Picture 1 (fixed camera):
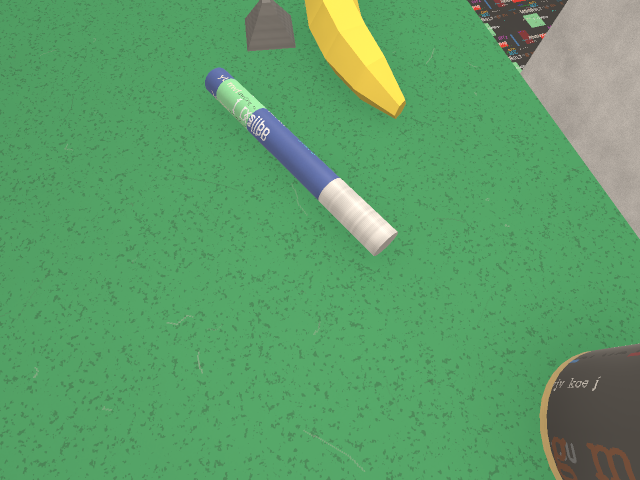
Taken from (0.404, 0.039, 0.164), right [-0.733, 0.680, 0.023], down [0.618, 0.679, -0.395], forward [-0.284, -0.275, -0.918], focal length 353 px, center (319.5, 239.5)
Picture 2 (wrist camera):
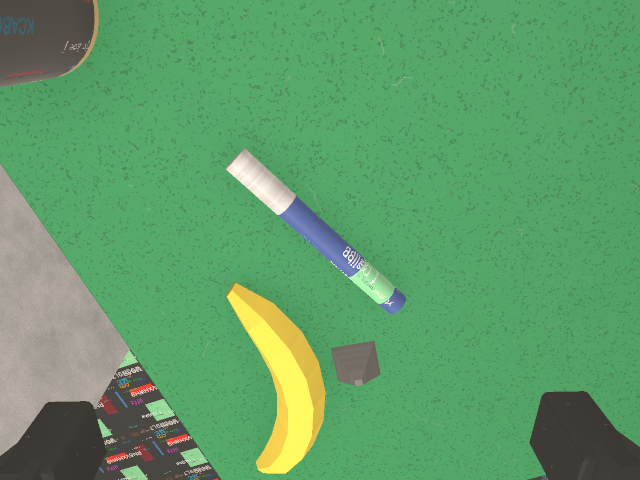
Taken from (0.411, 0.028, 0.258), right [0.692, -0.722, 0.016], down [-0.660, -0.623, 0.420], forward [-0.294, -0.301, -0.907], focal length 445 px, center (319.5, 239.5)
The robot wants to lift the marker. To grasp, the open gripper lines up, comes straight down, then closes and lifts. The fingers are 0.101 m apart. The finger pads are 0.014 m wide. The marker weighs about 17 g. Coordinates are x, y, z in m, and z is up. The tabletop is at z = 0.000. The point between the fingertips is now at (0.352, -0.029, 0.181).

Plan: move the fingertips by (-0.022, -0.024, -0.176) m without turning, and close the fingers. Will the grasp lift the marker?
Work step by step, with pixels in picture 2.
Open fingertips: (236, 238) and (399, 235)
Their height above the table: 0.006 m
Way in: clear.
The fingers overlap it by 0.010 m from their tips.
Width at the pads: 0.034 m
Once gripped, the pads press on it head-on.
Weight: about 17 g
Center of mass: (321, 236), 0.002 m horizontally from the middle of where it's gripped
The pads can hold that.
Answer: Yes
